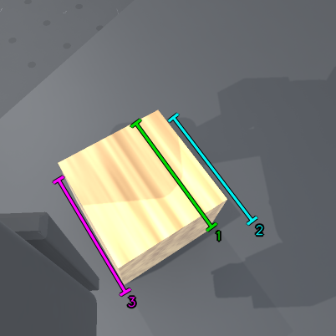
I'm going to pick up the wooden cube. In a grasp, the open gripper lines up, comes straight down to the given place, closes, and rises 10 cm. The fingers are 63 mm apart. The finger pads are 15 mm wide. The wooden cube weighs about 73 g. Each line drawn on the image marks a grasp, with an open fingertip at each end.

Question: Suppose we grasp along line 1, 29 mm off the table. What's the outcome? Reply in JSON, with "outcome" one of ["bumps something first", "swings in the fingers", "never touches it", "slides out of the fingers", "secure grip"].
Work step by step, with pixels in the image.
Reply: Open fingertips: (135, 123) and (211, 226)
Way in: clear.
The fingers overlap it by 21 mm from their tips.
Width at the pads: 49 mm
Once gripped, the pads press on it head-on.
Weight: about 73 g
Center of mass: (140, 201), 21 mm horizontally from the middle of where it's gripped
The pads can hold that.
Answer: {"outcome": "secure grip"}
